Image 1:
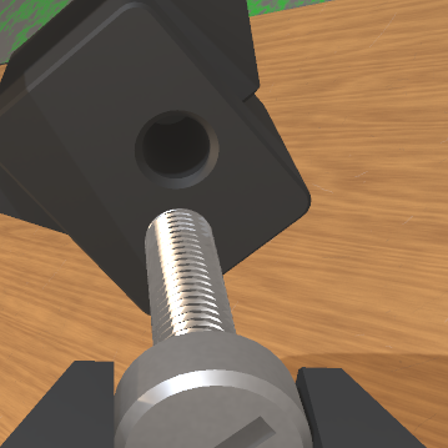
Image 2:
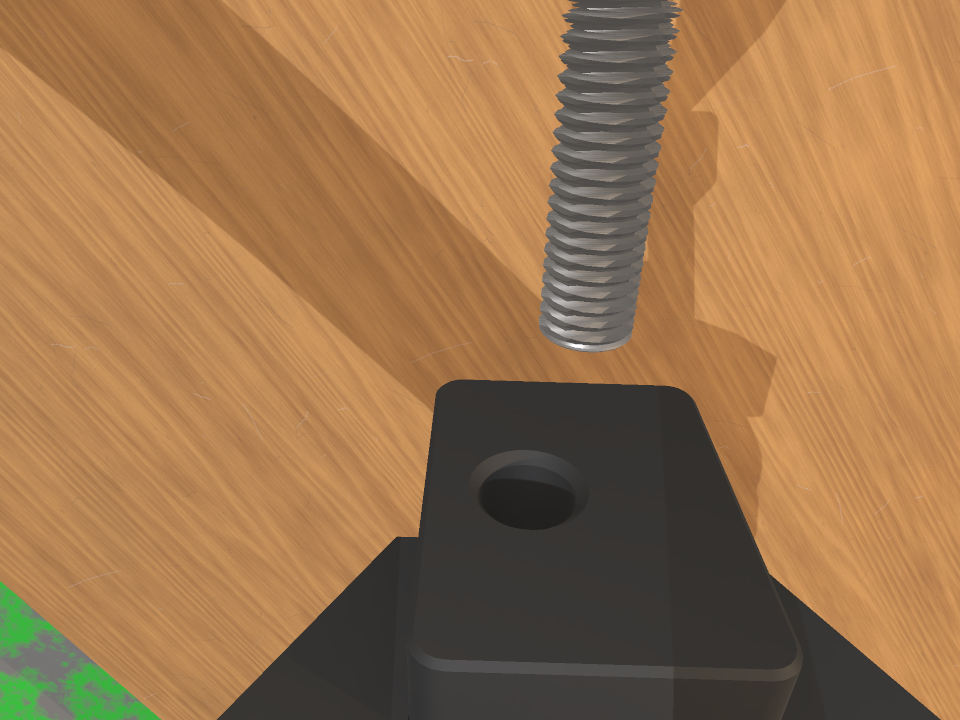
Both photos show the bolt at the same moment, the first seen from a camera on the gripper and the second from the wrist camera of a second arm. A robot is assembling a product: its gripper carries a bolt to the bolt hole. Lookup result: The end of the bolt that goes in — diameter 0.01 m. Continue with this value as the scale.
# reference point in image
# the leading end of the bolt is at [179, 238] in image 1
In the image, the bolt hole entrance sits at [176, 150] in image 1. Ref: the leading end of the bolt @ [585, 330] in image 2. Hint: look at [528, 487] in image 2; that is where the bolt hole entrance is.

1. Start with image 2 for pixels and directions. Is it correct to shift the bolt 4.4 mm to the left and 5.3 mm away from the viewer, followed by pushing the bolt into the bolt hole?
No. That move goes the wrong way. Move the bolt 4.4 mm to the left and 5.3 mm toward the viewer. Then slide it straight in.
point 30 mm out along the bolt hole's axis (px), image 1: [193, 234]
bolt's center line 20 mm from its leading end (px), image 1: [190, 310]
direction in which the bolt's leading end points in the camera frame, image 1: [0.01, -0.34, 0.94]
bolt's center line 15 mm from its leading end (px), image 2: [601, 189]
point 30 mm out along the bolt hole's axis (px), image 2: [548, 229]
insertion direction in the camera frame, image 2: [-0.03, 0.86, 0.51]
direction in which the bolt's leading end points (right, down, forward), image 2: [-0.03, 0.86, 0.51]
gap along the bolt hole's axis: 17.3 mm
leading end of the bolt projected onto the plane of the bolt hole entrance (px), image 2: [570, 461]
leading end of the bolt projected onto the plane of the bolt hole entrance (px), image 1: [171, 190]
